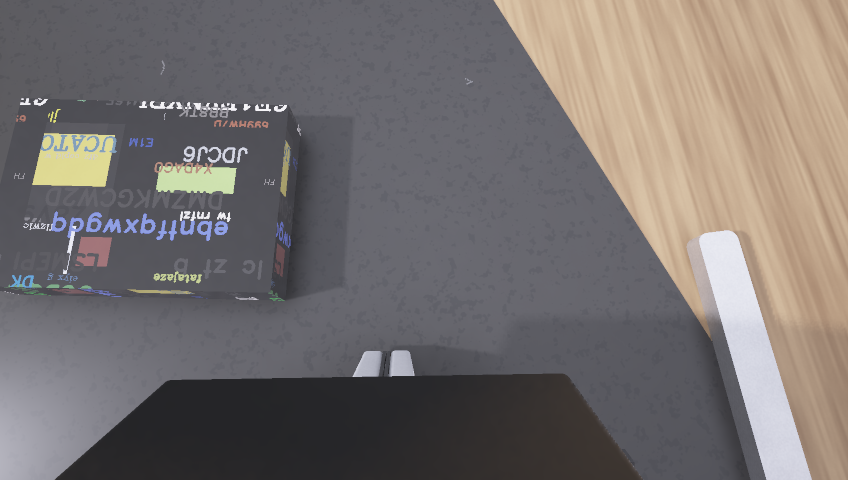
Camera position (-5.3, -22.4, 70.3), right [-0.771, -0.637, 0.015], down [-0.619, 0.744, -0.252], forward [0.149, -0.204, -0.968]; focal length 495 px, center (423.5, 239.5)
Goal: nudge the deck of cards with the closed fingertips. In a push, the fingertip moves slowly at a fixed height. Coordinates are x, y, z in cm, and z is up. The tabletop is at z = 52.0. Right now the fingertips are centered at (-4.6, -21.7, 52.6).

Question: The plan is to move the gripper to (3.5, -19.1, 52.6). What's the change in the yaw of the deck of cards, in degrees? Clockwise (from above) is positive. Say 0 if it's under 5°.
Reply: 0
